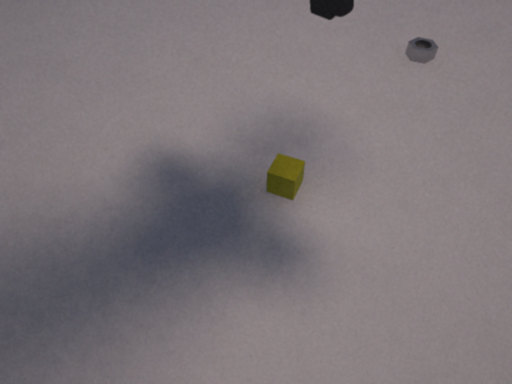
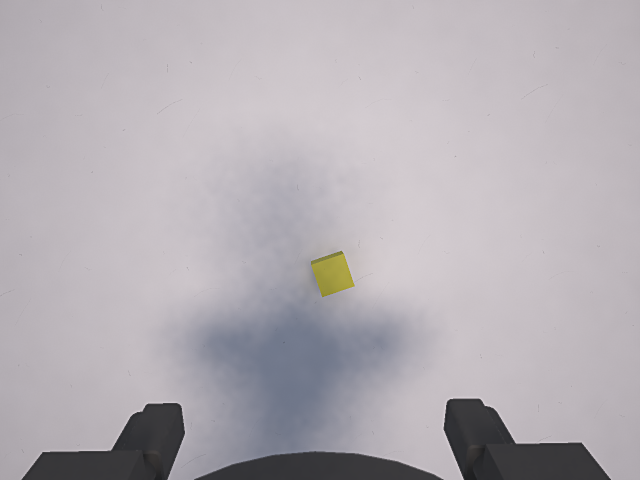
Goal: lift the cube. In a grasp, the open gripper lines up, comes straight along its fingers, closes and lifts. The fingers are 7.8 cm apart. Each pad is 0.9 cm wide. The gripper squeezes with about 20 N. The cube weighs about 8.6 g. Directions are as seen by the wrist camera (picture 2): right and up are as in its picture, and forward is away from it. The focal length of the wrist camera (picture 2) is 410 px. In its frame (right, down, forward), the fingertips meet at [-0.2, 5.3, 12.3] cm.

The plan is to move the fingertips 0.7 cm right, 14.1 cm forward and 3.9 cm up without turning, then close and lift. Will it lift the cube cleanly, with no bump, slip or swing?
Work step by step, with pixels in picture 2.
Open fingertips: [267, 261] and [388, 260]
Their height above the table: 0.8 cm
Way in: clear.
The fingers overlap it by 1.5 cm from their tips.
Width at the pads: 2.4 cm
Once gripped, the pads press on it about 5° from head-on.
Weight: about 8.6 g
Center of mass: [332, 273]
The pads can hold that.
Answer: Yes

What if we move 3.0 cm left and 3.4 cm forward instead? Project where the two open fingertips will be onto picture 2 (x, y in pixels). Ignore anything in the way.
[134, 379] and [338, 376]

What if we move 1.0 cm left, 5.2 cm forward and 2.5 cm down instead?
[200, 423] and [384, 420]

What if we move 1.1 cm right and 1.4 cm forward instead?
[231, 401] and [465, 397]

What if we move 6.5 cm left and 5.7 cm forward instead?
[78, 362] and [257, 359]

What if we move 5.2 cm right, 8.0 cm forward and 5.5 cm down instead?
[343, 460] and [500, 458]

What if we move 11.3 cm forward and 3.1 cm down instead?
[249, 387] and [385, 385]

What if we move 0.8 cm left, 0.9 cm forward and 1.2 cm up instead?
[168, 368] and [411, 364]

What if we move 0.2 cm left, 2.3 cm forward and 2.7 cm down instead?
[200, 466] and [420, 462]
